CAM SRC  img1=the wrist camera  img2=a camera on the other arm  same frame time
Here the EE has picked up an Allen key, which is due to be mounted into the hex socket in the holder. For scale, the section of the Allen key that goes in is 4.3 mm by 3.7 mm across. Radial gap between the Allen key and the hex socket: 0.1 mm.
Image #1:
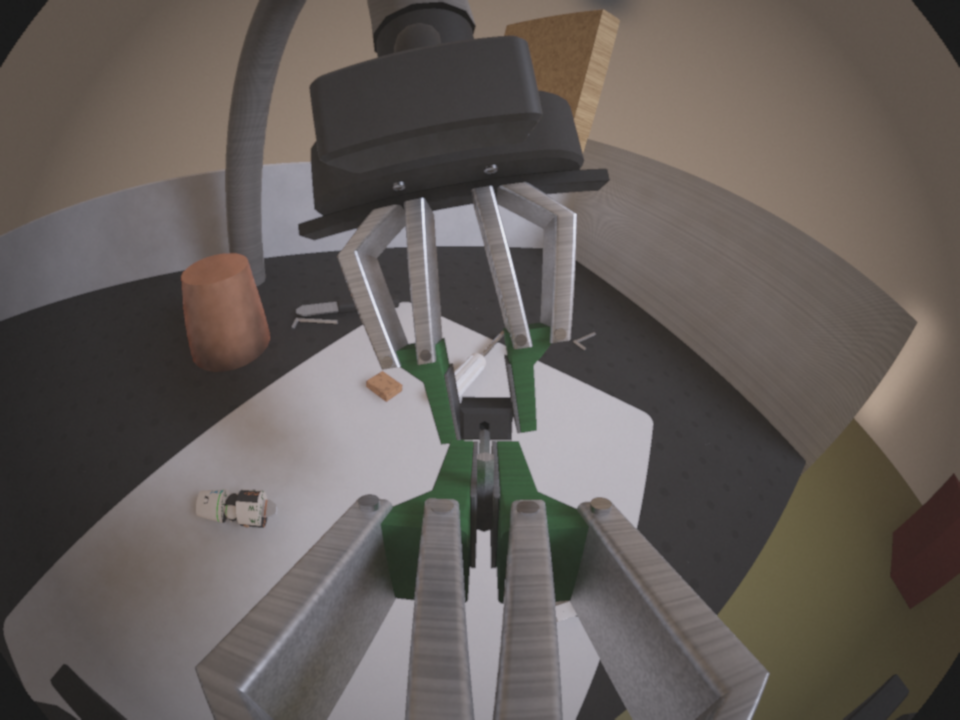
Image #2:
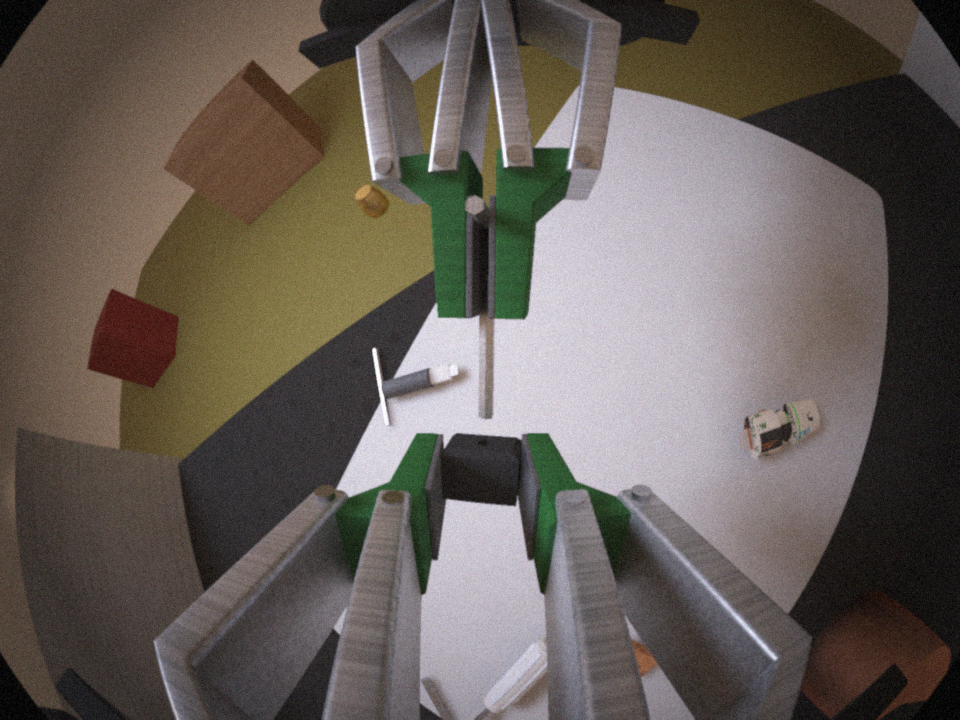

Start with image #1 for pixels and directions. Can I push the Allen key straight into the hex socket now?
Yes. It's lined up and straight, so guide it straight in.
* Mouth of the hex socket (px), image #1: (484, 426)
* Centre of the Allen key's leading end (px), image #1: (484, 434)
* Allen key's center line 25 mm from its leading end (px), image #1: (484, 467)
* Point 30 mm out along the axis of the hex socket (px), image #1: (484, 462)
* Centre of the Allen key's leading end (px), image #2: (485, 417)
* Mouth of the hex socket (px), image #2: (485, 442)
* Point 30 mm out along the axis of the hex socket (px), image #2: (486, 335)
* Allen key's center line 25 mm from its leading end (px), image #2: (487, 325)
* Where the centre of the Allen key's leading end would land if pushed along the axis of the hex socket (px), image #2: (485, 442)
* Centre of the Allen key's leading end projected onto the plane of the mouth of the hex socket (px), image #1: (484, 426)
